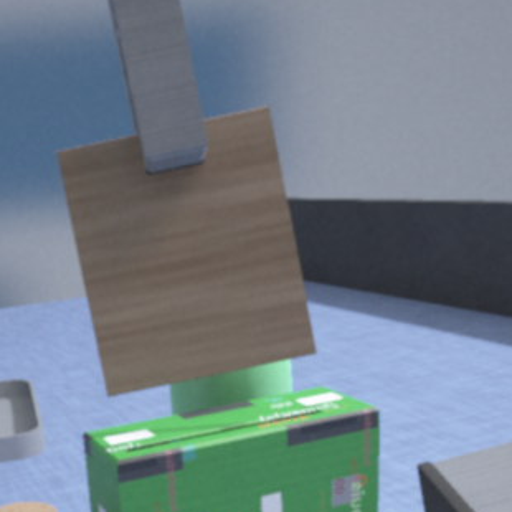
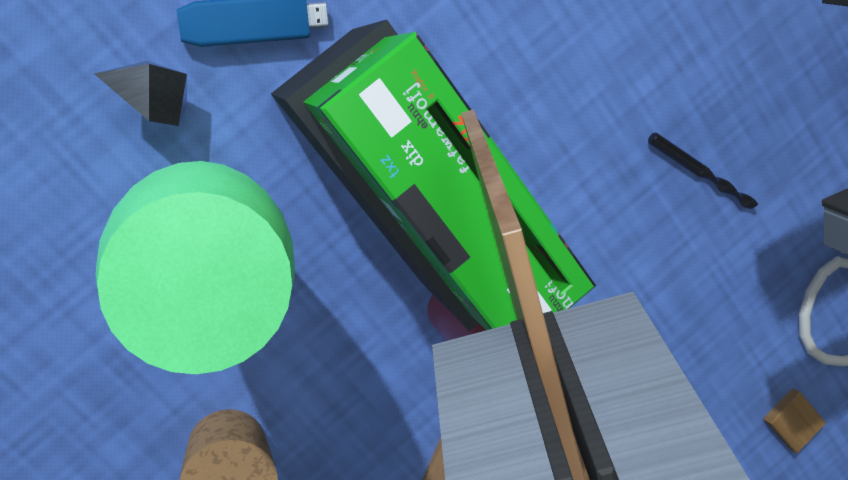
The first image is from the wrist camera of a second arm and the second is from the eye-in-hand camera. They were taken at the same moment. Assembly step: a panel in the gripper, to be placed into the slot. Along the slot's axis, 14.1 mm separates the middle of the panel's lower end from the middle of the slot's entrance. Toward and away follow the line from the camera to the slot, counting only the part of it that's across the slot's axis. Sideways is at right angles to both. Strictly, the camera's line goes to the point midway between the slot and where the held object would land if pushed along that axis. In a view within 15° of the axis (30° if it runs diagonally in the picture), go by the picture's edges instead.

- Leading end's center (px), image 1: (211, 375)
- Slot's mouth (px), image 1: (226, 429)
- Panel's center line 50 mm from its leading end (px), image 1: (176, 202)
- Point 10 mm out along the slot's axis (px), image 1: (225, 395)
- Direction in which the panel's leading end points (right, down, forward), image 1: [0.20, 0.98, 0.06]
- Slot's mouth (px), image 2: (502, 201)
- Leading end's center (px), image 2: (499, 231)
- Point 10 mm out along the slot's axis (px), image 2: (516, 207)
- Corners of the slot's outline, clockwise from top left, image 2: (427, 109), (437, 101), (570, 285), (561, 293)
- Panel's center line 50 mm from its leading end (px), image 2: (534, 337)
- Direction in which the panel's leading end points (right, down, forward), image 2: [-0.03, -0.39, 0.92]
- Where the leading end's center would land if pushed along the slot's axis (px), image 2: (480, 220)
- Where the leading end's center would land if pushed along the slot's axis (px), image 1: (213, 422)

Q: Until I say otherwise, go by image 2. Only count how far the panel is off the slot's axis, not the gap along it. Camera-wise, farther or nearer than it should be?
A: Nearer

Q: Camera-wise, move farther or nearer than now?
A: Farther

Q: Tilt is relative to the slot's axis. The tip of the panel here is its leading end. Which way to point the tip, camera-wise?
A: Toward the camera.

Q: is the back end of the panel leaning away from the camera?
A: no

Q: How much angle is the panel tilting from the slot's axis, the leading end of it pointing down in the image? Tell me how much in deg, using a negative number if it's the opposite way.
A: -15

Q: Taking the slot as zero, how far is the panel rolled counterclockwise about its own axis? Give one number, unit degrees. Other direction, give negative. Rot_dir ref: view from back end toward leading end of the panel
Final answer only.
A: -20

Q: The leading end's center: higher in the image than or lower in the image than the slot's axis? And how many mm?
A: Lower, 7 mm

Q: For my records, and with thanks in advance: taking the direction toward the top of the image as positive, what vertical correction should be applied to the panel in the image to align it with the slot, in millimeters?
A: +7 mm
